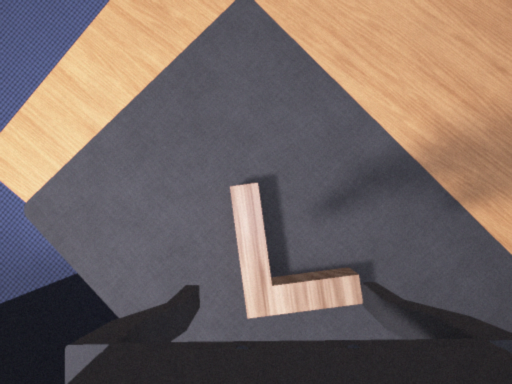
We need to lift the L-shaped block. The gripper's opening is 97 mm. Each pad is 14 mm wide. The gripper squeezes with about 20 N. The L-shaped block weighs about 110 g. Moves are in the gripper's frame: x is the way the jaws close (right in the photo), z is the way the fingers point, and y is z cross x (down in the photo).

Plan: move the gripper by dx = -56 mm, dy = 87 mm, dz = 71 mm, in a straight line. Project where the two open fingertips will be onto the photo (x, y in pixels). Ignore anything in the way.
(156, 368) and (268, 367)

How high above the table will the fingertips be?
64 mm

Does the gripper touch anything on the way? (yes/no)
no
